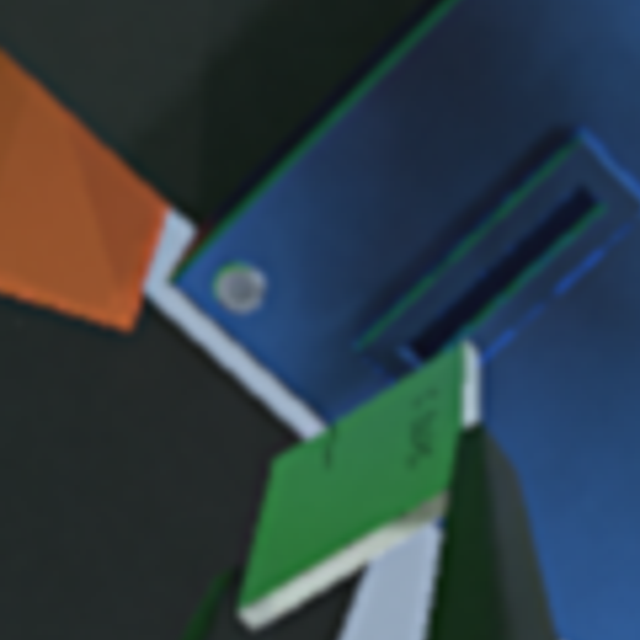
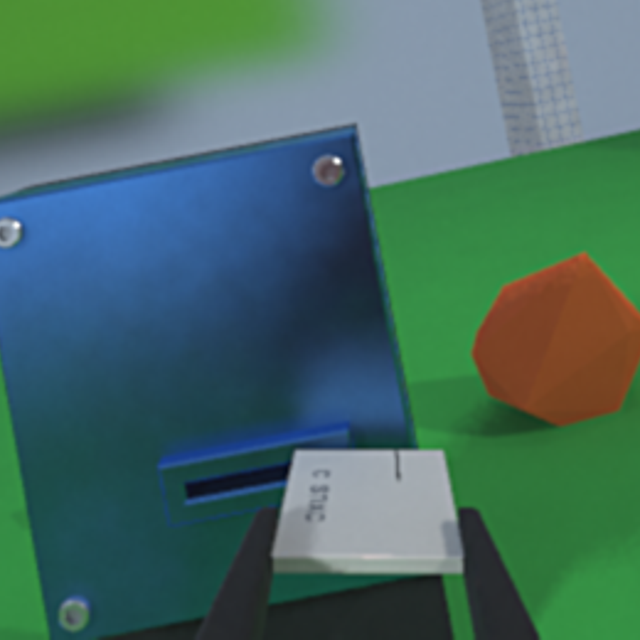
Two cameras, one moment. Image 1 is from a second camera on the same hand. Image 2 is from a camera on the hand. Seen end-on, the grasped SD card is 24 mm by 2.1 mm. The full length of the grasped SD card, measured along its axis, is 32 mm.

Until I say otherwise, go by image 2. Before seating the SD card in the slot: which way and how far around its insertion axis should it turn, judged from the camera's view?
counterclockwise 11°

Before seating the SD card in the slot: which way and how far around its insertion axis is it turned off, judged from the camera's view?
clockwise 11°

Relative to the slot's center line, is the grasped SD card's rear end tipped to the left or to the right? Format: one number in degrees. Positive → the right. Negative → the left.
-1

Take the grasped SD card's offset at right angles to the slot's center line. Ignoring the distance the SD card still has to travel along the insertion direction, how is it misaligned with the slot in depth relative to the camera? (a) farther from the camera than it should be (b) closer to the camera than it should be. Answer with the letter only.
b

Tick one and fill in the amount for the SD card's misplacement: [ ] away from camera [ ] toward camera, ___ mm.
Toward camera, 6.7 mm

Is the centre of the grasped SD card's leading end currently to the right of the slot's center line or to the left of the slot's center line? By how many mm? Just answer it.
17.4 mm right

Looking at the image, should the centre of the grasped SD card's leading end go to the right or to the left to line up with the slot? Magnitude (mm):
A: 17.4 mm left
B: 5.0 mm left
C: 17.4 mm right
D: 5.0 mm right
A

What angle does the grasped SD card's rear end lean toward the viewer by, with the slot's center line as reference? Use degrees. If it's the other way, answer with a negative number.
1

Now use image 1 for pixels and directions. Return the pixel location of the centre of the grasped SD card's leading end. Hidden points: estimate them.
(375, 408)

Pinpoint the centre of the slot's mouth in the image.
(500, 279)

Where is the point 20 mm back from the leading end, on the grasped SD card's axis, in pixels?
(363, 495)

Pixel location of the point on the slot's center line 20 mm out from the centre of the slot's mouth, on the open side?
(497, 351)

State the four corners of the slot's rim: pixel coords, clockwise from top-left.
(404, 350), (581, 186), (600, 206), (424, 368)

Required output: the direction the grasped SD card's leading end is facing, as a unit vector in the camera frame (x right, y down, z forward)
[-0.02, -0.46, 0.89]

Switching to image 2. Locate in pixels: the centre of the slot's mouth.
(258, 479)

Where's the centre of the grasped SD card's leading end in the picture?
(369, 456)

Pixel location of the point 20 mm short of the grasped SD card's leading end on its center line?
(368, 517)

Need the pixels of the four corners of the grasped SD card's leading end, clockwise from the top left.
(295, 449), (442, 449), (443, 463), (295, 463)

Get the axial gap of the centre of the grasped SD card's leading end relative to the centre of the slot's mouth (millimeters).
1.2

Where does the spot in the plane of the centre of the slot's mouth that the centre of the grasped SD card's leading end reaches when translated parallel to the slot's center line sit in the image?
(369, 453)

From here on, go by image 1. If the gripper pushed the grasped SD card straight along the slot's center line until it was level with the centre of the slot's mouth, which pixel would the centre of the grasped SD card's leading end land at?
(376, 403)
